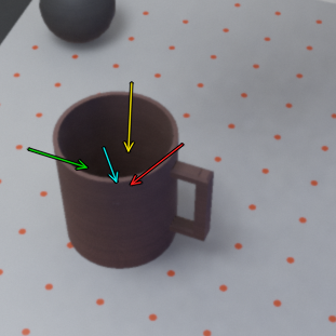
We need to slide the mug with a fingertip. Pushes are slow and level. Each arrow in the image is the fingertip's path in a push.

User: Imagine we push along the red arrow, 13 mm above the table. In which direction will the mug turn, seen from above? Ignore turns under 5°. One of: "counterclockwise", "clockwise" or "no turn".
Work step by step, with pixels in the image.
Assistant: The push goes from (182, 144) to (131, 184).
In the image, it goes mostly left.
The center of mass is at (126, 191). Projected to the push's height, it's at (128, 215).
The push's line passes above the center of mass.
Pushing left, above the center of mass, turns it counterclockwise.
Answer: counterclockwise
